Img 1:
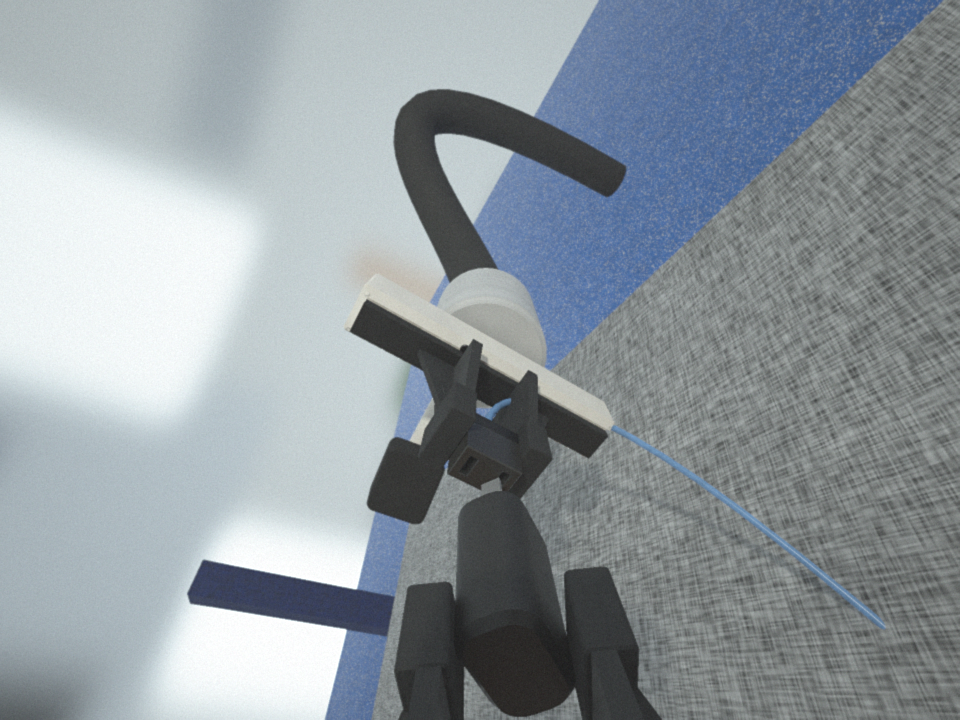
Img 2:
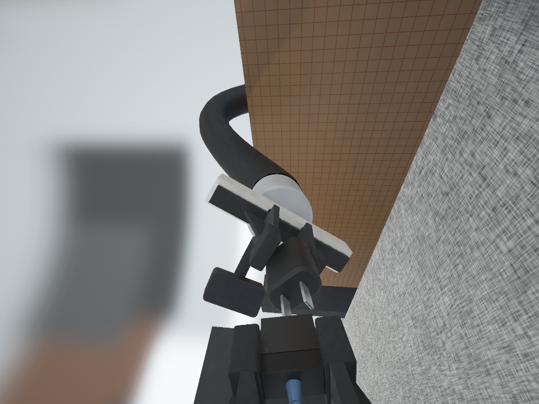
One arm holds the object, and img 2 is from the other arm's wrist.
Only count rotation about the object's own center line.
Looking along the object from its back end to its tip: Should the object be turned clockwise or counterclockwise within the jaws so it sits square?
Clockwise

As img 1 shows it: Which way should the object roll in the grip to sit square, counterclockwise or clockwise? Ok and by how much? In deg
20.2° clockwise

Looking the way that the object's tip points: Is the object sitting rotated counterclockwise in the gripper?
Yes
